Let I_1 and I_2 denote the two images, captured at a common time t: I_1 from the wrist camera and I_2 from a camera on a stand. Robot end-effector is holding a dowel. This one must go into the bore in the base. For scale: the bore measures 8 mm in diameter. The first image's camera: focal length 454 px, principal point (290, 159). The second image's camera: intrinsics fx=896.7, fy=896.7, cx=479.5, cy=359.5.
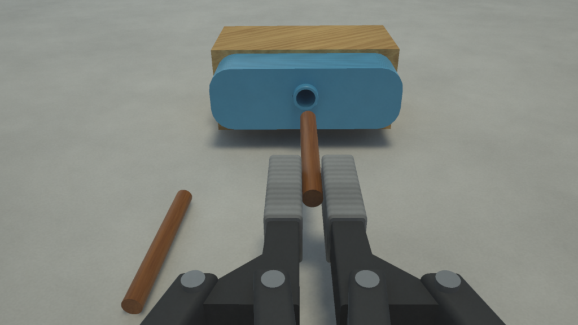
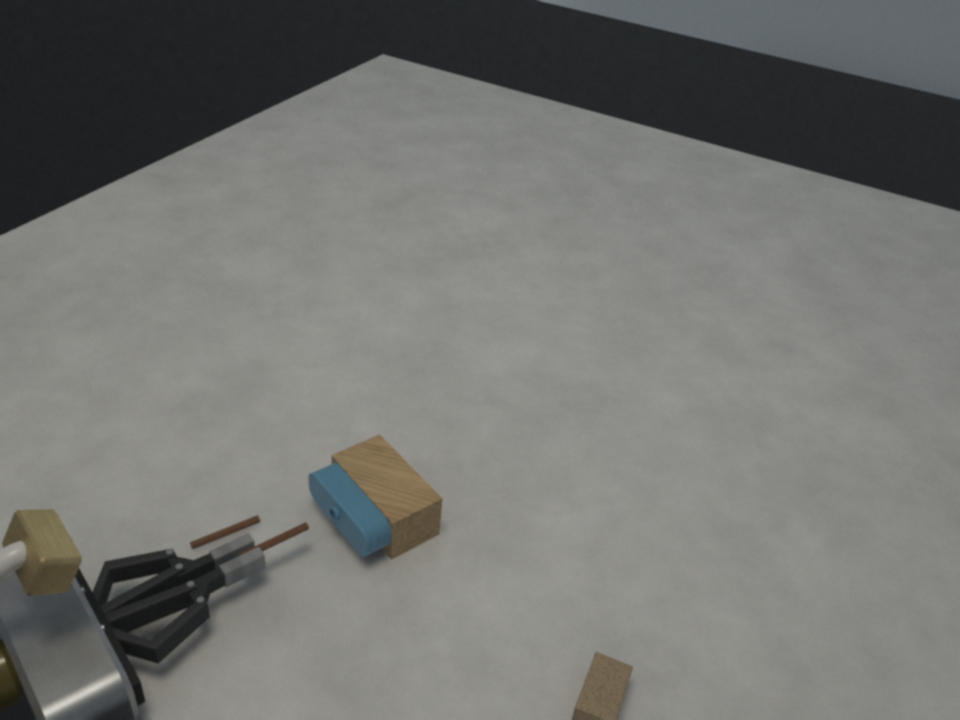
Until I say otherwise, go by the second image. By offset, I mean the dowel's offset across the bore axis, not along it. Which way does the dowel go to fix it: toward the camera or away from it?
Away from the camera, 1.0 mm.

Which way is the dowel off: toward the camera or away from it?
Toward the camera, 1.0 mm.
